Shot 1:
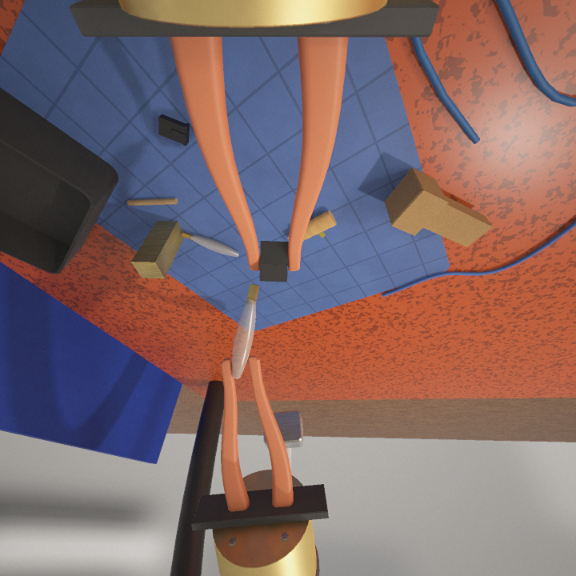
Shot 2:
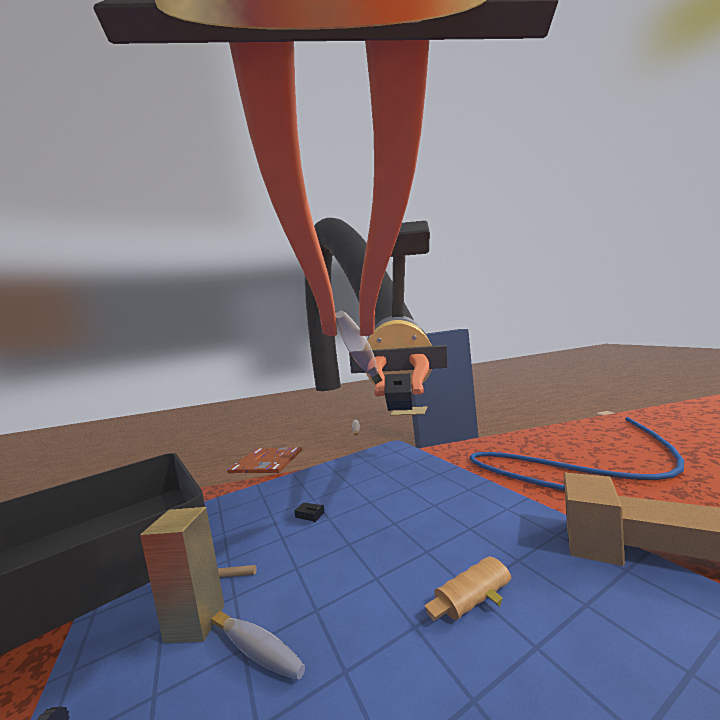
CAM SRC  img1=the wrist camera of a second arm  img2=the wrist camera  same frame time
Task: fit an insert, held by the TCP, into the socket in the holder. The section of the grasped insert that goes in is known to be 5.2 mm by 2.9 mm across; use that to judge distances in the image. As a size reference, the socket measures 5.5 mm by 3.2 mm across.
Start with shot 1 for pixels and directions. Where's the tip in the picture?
(254, 284)
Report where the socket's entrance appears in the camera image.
(273, 280)
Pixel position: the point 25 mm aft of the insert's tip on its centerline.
(247, 322)
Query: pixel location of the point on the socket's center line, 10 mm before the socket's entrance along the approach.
(273, 296)
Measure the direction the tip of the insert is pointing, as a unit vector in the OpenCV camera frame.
[0.21, -0.97, -0.13]
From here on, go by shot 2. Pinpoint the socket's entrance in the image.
(397, 382)
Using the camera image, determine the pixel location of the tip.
(378, 381)
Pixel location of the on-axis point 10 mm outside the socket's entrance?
(396, 374)
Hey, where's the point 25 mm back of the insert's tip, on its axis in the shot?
(365, 358)
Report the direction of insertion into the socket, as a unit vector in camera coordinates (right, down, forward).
[0.16, 0.58, 0.80]
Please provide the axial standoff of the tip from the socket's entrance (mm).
3 mm
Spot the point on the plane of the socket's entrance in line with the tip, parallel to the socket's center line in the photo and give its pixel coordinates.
(378, 383)
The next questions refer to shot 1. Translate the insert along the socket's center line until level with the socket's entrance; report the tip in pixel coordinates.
(255, 279)
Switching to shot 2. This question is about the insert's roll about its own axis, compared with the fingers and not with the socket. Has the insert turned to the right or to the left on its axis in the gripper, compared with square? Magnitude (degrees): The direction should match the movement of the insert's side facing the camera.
Unclear from this view: probably between 13° right and 46° right. I'd look again from closer, or from another side.
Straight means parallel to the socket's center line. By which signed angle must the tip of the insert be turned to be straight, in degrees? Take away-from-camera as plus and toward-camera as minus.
+2°
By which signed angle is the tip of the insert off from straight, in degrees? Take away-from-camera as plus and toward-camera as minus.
-2°
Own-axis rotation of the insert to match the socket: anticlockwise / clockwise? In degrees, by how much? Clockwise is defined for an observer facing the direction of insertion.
Unclear from this view: probably between 46° clockwise and 13° clockwise. I'd look again from closer, or from another side.
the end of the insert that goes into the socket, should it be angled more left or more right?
left
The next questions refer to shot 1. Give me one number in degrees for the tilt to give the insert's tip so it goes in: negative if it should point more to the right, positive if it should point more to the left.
+10°
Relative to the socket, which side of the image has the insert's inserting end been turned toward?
Right
